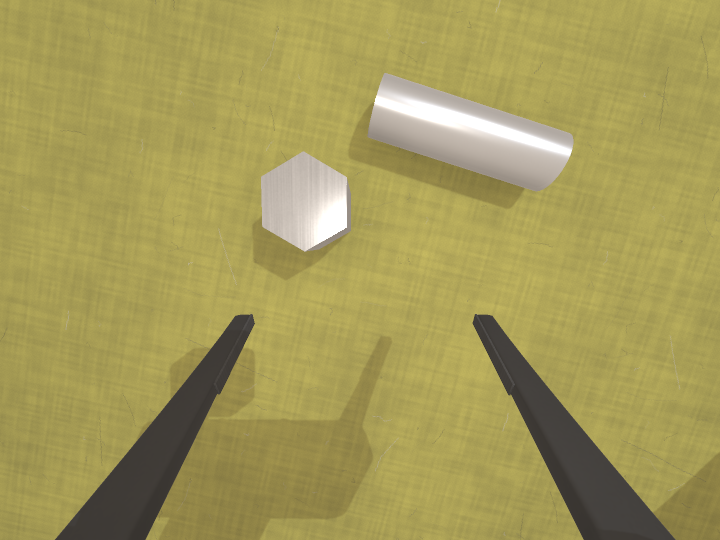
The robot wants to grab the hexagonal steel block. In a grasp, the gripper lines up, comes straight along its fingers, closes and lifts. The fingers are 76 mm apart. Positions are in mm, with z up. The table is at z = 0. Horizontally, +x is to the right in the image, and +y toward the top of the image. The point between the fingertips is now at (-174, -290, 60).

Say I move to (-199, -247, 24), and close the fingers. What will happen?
It's held firmly, and lifts cleanly.

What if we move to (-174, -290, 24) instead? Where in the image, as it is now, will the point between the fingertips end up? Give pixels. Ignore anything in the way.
(362, 298)

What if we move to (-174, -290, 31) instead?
(363, 301)

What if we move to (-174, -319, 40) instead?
(363, 370)

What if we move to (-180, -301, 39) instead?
(349, 329)

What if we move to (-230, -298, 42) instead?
(227, 325)

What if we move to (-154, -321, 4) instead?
(399, 345)

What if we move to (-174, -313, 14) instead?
(363, 337)
